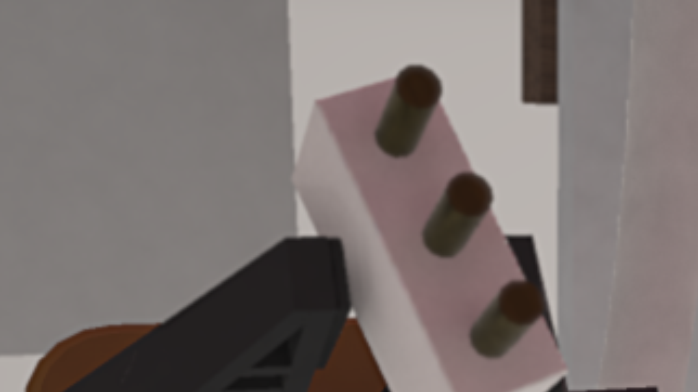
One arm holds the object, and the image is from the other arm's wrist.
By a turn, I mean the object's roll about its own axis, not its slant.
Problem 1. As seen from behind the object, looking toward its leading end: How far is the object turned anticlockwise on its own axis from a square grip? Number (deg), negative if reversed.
-18
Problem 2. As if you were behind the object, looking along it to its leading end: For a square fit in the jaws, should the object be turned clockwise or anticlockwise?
Anticlockwise
